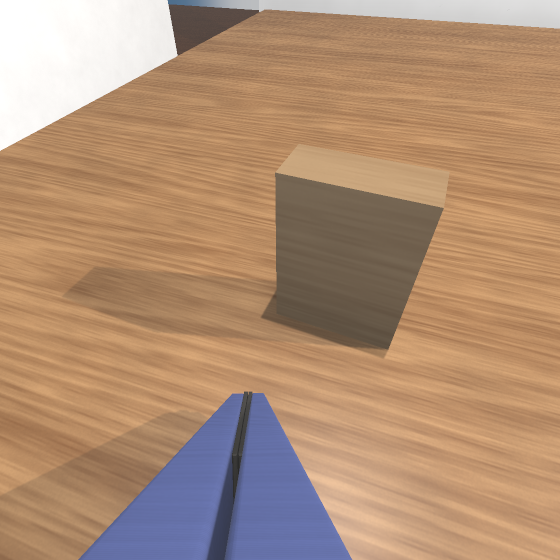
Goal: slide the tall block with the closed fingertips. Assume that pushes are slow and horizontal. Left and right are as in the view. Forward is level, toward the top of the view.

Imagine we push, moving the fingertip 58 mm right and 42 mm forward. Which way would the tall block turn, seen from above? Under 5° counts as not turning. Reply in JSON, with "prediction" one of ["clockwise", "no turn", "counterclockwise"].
{"prediction": "counterclockwise"}
